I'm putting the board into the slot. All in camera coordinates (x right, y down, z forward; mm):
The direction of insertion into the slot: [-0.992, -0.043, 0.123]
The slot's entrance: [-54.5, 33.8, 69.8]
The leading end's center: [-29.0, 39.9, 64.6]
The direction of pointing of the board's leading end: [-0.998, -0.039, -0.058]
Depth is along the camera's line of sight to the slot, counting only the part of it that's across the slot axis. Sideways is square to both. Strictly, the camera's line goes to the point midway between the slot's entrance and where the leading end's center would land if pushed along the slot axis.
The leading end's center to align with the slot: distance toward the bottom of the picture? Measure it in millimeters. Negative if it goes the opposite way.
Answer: -5
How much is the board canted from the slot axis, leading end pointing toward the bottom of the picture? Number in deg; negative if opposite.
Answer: 6
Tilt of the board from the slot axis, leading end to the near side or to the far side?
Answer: near side
